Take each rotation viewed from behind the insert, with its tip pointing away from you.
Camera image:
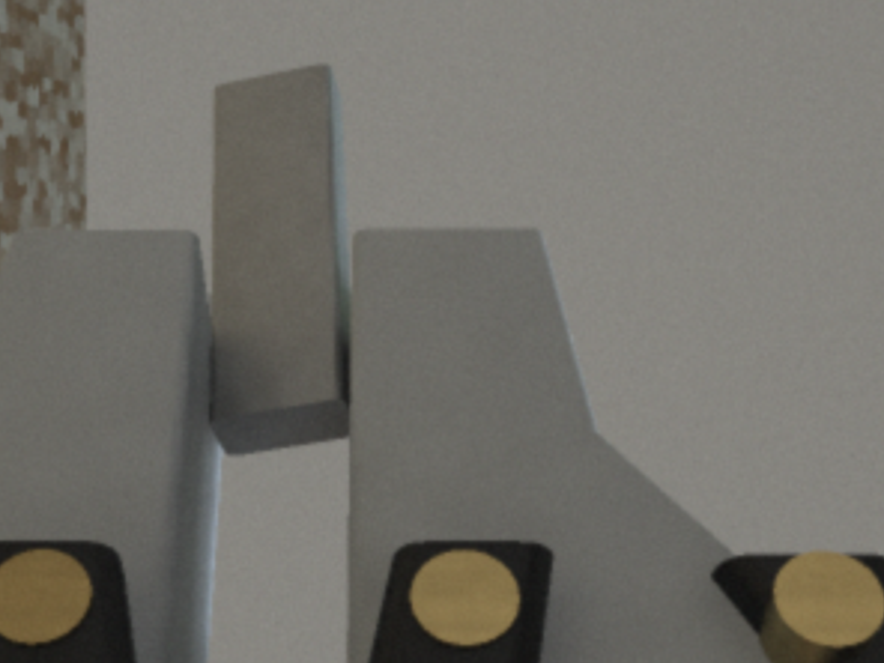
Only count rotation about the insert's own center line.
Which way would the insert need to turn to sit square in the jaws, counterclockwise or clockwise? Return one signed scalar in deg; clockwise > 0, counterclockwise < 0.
12
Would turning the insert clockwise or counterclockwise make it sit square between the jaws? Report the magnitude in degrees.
Clockwise, 12°
